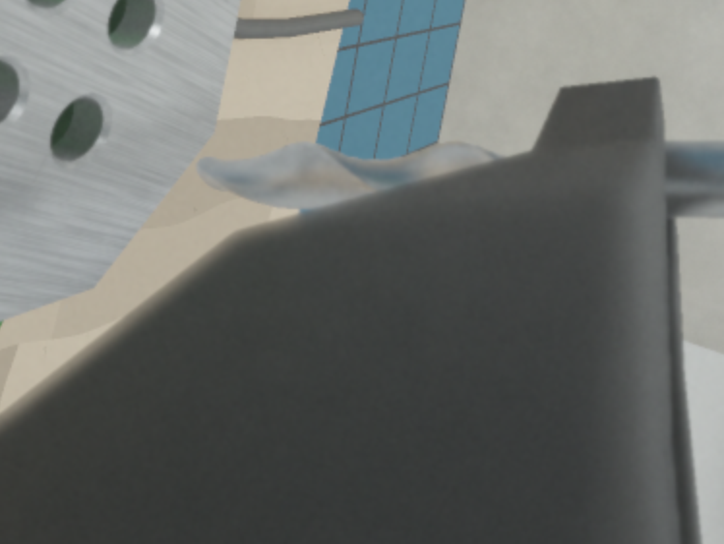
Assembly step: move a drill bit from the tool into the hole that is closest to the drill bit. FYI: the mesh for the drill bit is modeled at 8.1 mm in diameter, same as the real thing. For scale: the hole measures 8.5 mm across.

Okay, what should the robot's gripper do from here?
Tilt the drill bit's tail end 14.5 degrees down in the image and 8.8 degrees away from the camera, pivoting on its leading end. Move the drill bit 0.6 mm toward the camera. Then guide it straight in.
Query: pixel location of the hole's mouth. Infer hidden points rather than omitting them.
[82, 131]
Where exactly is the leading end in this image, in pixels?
[218, 174]
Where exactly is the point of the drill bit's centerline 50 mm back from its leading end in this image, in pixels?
[599, 177]
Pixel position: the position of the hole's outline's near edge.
[59, 123]
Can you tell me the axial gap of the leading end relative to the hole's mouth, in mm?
20.1 mm
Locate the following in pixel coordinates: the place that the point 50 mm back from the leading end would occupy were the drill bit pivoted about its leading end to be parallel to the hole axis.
[594, 303]
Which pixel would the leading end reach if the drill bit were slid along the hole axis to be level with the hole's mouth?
[86, 129]
